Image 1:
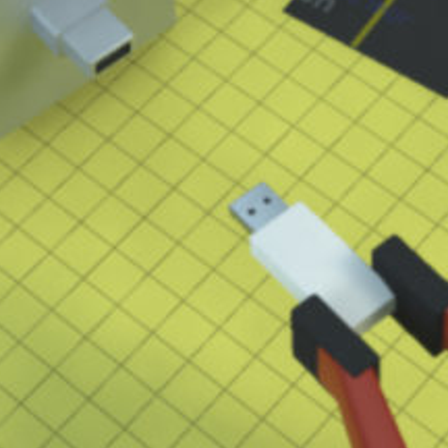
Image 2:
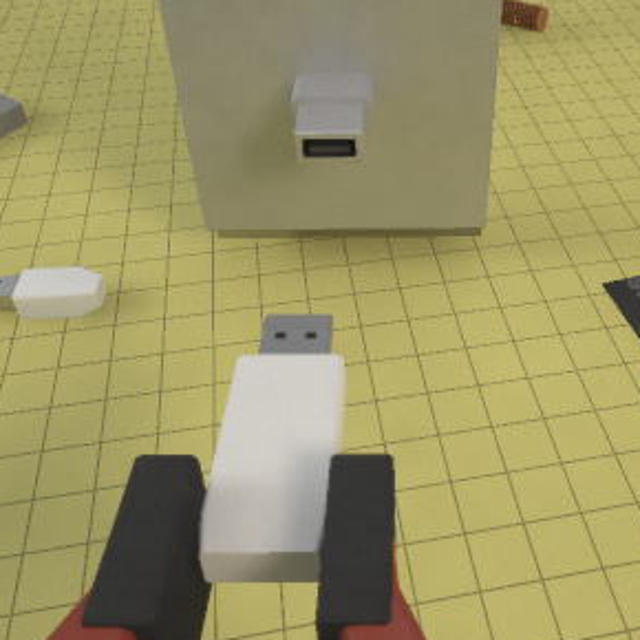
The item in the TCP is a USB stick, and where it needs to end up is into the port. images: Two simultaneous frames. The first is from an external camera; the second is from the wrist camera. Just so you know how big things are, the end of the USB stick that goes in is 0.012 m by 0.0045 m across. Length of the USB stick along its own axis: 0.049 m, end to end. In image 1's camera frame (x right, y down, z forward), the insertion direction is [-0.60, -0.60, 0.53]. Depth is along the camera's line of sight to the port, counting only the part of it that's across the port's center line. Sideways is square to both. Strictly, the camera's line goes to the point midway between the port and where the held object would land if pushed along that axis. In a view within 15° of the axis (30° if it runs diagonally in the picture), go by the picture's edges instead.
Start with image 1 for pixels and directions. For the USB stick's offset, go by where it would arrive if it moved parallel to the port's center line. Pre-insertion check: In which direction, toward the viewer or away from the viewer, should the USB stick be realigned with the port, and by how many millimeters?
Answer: Away from the viewer, 1.4 mm

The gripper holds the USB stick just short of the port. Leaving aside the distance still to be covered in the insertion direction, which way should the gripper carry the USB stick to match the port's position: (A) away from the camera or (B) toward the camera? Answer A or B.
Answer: A

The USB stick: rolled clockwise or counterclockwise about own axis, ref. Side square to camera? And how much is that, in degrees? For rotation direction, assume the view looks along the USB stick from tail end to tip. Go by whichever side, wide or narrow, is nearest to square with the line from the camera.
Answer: 22.0° clockwise

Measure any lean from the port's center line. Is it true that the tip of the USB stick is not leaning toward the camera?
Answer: Yes

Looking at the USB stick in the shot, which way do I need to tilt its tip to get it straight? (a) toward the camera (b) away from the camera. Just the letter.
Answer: a

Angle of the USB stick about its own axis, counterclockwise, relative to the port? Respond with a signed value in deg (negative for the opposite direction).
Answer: 0.0

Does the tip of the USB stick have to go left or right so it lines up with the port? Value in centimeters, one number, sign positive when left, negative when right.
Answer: -0.10

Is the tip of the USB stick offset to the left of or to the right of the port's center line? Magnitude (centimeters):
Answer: 0.10 cm left

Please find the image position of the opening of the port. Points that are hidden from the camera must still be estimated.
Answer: [113, 57]

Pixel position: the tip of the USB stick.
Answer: [245, 197]

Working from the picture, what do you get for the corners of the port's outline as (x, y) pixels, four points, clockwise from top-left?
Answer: [94, 64], [130, 40], [131, 51], [95, 75]

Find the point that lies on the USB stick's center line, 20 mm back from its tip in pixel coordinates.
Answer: [295, 246]

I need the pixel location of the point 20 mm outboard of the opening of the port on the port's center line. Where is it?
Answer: [157, 102]

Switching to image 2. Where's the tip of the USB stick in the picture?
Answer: [300, 323]

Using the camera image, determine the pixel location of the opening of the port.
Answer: [329, 148]

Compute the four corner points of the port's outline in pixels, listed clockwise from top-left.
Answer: [301, 138], [355, 138], [356, 157], [303, 157]

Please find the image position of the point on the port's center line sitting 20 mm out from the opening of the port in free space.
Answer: [323, 198]

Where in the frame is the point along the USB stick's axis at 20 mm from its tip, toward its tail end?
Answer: [287, 405]

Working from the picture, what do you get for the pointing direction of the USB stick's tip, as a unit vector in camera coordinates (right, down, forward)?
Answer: [-0.01, -0.59, 0.81]

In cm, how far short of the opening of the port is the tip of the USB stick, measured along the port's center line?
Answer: 5.93 cm

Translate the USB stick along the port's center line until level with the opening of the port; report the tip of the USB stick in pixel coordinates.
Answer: [322, 144]

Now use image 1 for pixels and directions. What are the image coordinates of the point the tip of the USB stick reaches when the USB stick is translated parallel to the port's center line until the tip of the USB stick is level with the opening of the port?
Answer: [108, 58]

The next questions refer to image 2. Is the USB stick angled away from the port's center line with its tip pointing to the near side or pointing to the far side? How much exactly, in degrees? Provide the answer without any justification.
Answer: 3.6° to the far side

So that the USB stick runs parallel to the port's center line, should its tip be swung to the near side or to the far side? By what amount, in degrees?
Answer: 3.6° to the near side
